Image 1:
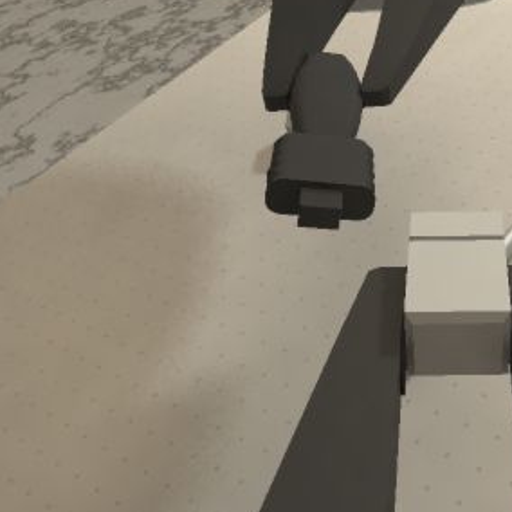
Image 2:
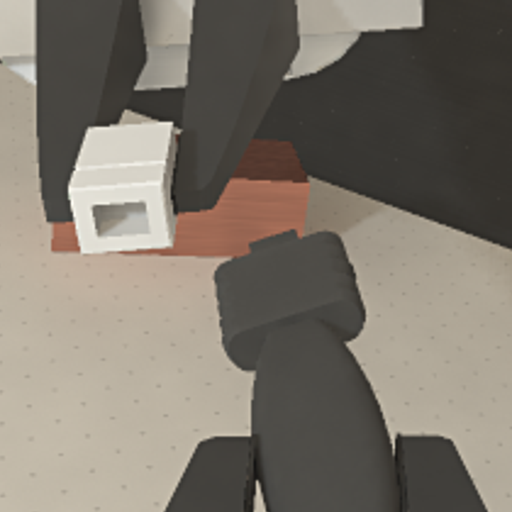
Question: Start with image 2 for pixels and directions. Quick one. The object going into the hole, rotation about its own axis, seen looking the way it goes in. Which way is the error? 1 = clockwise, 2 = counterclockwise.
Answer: 2
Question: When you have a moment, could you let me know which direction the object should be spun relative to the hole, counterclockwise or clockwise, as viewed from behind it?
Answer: Clockwise
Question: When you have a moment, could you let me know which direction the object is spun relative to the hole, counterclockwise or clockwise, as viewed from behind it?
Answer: Counterclockwise
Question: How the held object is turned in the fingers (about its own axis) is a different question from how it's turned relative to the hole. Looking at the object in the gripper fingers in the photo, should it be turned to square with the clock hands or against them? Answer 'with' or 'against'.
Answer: with
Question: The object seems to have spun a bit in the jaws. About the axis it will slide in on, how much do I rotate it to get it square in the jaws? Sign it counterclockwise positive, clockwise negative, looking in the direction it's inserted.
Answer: -15°
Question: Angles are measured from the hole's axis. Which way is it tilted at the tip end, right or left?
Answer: left
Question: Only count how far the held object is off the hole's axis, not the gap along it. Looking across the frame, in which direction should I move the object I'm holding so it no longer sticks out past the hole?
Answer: To the left.
